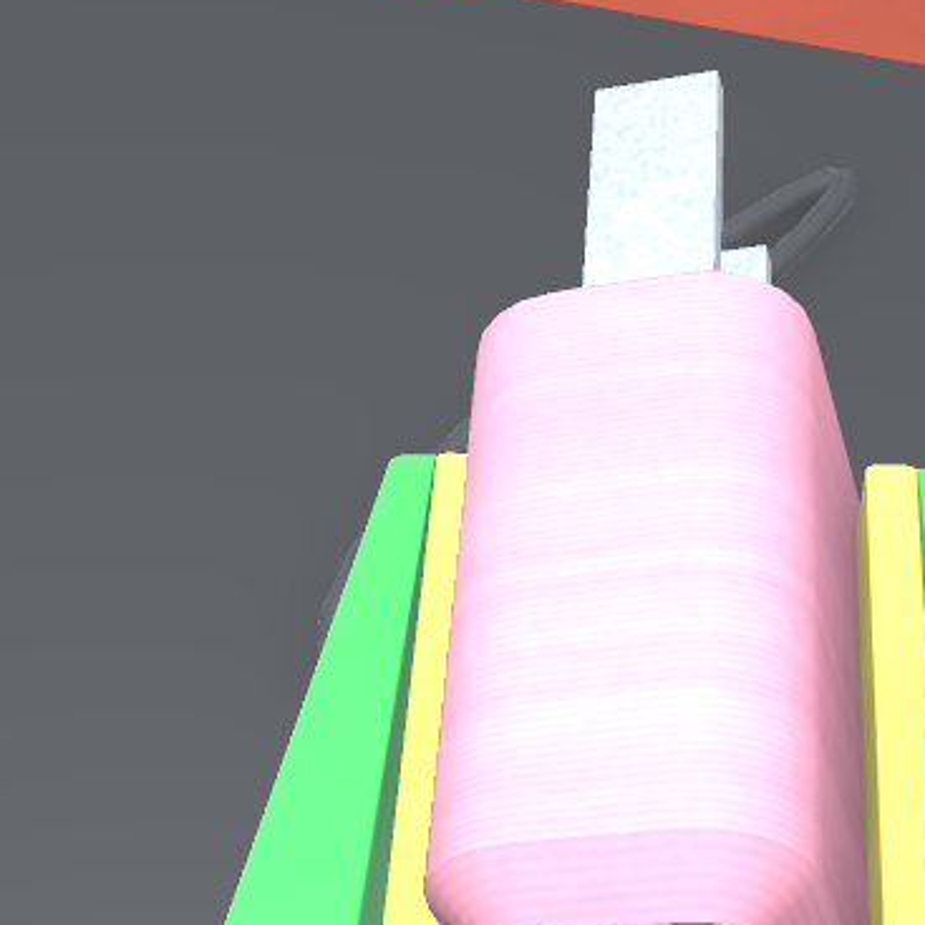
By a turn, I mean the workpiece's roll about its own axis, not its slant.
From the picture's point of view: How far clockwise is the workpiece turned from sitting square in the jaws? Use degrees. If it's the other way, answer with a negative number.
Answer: -14
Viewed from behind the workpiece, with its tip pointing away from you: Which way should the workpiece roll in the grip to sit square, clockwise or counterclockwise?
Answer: clockwise
